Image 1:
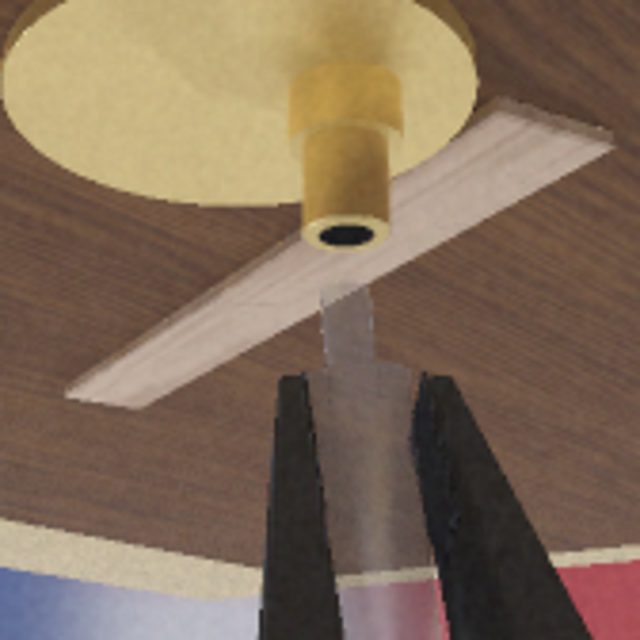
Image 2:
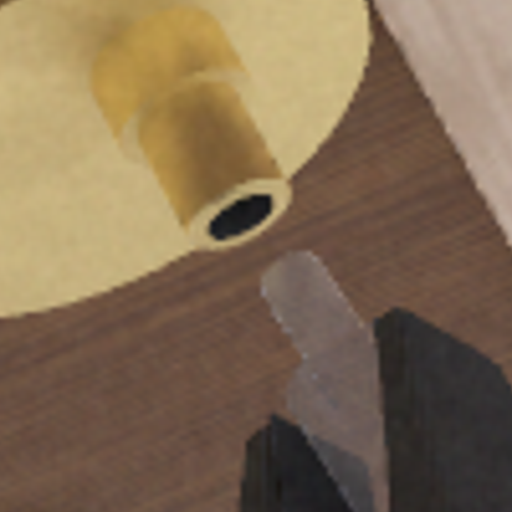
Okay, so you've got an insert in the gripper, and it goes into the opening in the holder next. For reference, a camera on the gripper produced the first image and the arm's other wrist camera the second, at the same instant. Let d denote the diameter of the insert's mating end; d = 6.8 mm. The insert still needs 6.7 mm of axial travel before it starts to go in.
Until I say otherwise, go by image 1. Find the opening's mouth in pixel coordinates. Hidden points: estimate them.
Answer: [346, 235]
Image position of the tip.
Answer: [344, 290]
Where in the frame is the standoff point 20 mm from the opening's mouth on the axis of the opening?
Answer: [348, 378]
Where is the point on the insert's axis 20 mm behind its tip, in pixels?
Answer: [358, 434]
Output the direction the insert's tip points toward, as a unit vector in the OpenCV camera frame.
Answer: [-0.05, -0.95, 0.32]
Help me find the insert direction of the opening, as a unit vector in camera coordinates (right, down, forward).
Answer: [0.04, -0.95, 0.32]
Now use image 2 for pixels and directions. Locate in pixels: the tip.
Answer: [287, 271]
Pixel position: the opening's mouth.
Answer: [241, 217]
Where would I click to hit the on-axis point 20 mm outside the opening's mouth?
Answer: [327, 378]
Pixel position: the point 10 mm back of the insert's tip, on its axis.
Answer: [336, 346]
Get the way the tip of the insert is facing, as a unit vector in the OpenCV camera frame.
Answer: [-0.43, -0.76, 0.48]
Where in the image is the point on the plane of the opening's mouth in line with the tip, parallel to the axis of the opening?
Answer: [259, 219]
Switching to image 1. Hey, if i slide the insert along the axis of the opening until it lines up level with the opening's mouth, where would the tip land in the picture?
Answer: [343, 244]
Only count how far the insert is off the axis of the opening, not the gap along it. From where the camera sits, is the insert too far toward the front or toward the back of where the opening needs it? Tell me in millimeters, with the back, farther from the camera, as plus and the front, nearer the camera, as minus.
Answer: +2.9 mm
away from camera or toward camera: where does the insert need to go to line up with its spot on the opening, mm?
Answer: toward camera, 2.9 mm
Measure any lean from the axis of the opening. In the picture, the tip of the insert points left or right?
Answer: left
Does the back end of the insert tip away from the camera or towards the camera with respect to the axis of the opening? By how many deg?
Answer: 1° away
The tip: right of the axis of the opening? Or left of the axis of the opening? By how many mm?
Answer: 0.5 mm left
